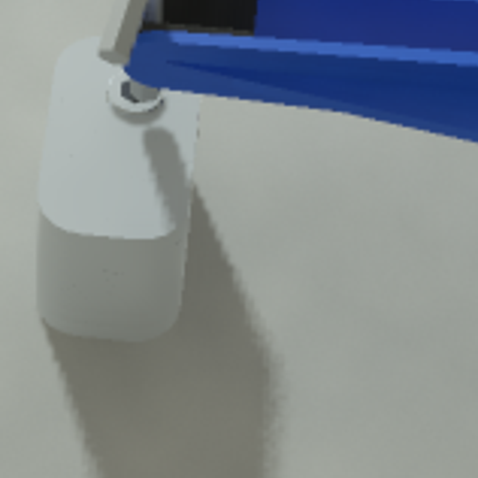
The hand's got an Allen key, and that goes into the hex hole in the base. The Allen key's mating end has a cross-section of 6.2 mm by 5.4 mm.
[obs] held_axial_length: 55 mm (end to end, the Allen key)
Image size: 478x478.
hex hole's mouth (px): [135, 90]
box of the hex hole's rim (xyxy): [120, 77, 150, 103]
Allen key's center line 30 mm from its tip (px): [144, 21]
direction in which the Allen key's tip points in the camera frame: [0.06, 0.40, 0.92]
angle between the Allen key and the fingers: 91°
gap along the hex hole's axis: 0.33 cm
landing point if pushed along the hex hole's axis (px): [145, 100]
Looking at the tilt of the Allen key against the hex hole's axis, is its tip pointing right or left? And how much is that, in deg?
right, 2°
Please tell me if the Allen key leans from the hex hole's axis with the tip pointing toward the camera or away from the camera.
away
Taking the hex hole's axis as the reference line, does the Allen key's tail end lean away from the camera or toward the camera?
toward
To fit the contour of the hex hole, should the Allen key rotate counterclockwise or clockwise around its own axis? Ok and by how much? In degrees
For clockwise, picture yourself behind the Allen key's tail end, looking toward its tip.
Hard to tell from this view: probably between 8° clockwise and 20° counterclockwise. I'd look again from closer, or from another side.
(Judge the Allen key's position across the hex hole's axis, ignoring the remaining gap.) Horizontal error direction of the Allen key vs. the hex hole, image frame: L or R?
R
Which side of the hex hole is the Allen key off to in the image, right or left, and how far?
Right, 2.0 mm
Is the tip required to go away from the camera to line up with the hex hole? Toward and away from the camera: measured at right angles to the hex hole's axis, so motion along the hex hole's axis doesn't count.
yes
